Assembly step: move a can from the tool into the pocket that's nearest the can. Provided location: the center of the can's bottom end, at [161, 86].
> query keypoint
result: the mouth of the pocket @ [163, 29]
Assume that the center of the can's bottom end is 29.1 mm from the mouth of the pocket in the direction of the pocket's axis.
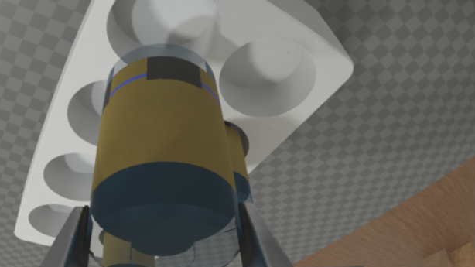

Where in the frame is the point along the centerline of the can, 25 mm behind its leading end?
[162, 138]
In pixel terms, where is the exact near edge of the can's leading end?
[160, 45]
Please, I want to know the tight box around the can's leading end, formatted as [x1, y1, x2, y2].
[113, 45, 209, 121]
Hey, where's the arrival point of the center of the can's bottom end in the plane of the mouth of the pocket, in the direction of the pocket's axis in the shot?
[160, 43]
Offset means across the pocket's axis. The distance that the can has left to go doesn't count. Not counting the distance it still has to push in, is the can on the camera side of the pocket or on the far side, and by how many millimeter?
On the far side, 6.5 mm.
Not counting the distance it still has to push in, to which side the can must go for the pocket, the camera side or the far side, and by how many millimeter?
To the camera side, 6.5 mm.
